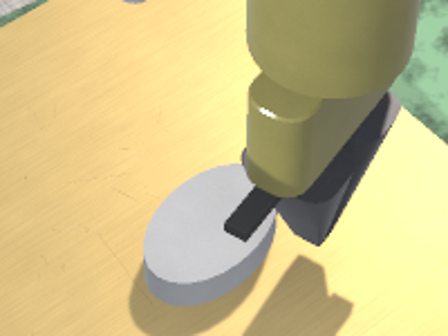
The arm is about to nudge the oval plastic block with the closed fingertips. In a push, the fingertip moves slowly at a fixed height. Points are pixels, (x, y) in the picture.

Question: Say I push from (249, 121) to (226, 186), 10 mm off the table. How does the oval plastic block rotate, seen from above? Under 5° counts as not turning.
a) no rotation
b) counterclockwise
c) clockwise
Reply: a
